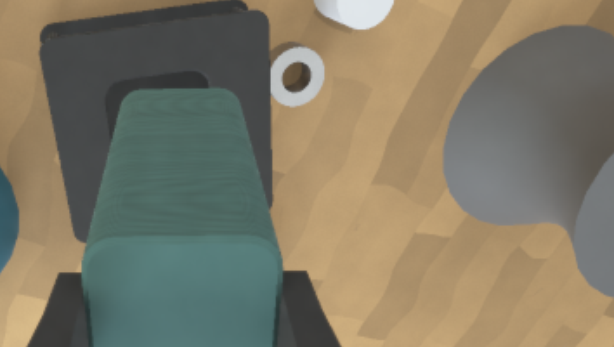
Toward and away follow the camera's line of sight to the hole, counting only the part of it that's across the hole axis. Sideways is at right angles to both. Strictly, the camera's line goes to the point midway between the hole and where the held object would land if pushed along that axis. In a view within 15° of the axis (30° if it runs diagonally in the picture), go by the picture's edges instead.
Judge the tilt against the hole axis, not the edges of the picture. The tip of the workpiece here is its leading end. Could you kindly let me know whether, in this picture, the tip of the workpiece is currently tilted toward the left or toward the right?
The tip is tilted toward the right.
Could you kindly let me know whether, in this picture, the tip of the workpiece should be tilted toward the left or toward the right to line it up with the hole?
The tip should be tilted toward the left.
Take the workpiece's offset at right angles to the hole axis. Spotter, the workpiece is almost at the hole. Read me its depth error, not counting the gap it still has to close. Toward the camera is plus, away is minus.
+5 mm
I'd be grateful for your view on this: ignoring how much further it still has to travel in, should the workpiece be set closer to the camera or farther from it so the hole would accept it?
farther
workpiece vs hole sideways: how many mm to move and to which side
3 mm, left
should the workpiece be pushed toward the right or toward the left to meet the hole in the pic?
toward the left
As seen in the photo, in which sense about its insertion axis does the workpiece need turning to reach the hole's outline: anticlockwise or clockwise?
anticlockwise
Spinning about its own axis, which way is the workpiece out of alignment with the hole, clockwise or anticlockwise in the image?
It's out clockwise.
